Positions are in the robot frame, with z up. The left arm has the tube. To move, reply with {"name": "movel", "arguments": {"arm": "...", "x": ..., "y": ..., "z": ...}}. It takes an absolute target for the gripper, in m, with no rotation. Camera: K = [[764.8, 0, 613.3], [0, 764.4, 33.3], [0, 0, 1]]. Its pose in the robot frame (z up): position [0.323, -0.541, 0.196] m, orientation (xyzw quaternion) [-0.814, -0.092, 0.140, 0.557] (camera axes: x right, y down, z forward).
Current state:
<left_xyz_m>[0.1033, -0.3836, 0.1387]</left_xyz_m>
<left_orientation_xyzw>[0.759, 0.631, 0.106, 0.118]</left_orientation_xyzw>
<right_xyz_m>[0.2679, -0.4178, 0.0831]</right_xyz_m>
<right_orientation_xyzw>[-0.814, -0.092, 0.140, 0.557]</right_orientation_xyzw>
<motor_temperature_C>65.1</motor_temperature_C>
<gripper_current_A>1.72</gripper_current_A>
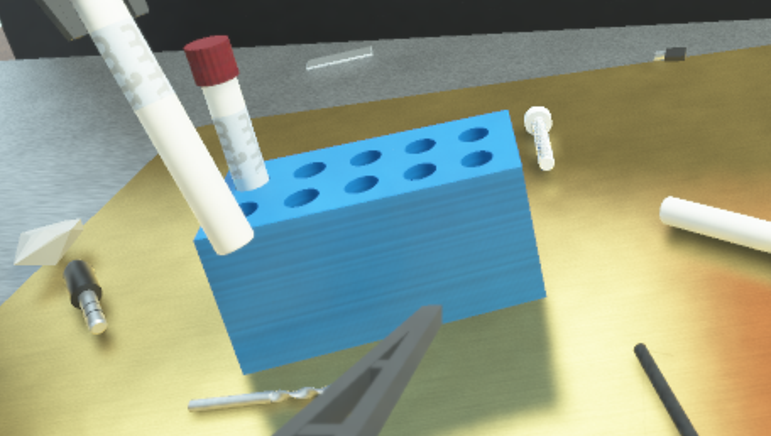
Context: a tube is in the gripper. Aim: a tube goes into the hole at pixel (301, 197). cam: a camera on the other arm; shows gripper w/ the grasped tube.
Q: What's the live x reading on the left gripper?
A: 0.1033
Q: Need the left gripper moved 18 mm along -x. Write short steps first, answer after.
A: Now at [0.1033, -0.3836, 0.1387]
Move by [-0.0180, 0.0000, 0.0000]
x: 0.1033 - 0.0180 = 0.0853
y: -0.3836 + 0.0000 = -0.3836
z: 0.1387 + 0.0000 = 0.1387
=> {"name": "movel", "arguments": {"arm": "left", "x": 0.0853, "y": -0.3836, "z": 0.1387}}
